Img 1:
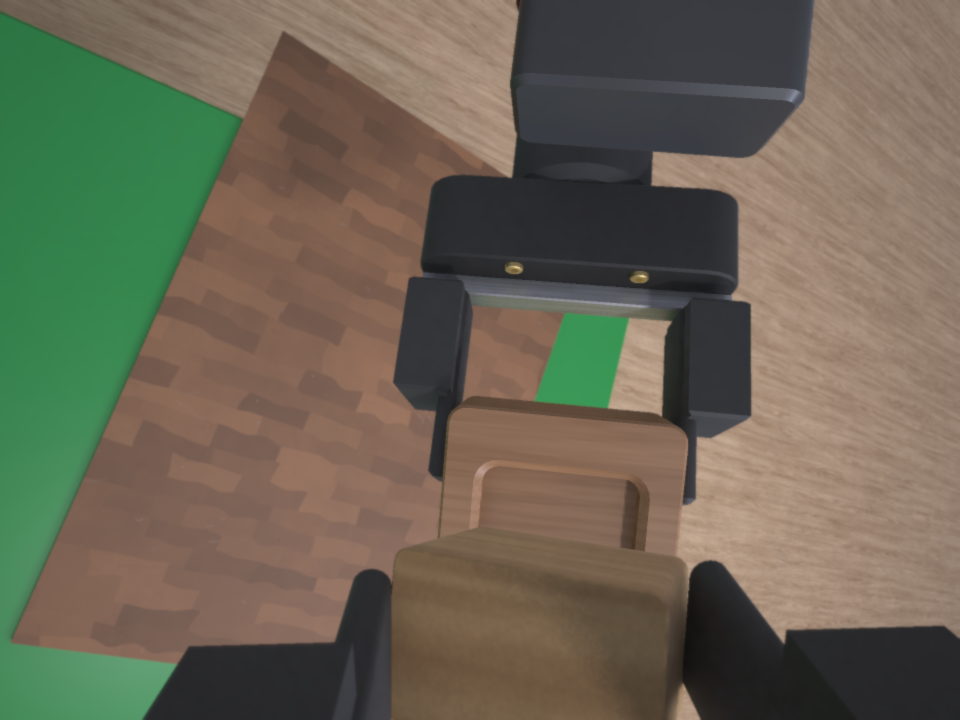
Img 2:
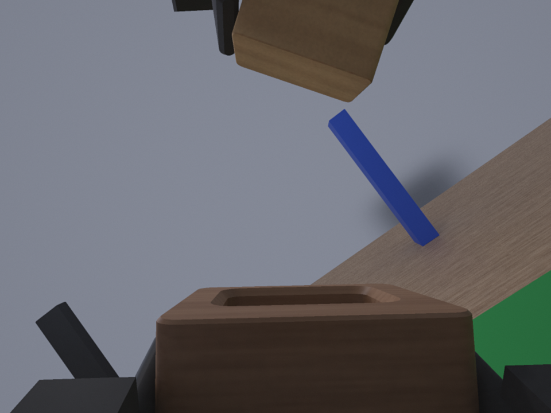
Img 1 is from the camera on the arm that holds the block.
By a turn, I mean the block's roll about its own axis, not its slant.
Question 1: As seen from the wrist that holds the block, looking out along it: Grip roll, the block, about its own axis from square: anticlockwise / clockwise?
clockwise

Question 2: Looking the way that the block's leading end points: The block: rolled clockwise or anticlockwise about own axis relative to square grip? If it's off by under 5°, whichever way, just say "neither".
clockwise

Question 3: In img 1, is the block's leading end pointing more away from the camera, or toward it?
away

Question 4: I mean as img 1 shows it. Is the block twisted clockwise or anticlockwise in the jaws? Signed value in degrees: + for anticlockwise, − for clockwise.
-6

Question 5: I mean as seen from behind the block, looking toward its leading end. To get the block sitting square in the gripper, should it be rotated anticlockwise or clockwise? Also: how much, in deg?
anticlockwise, 6°
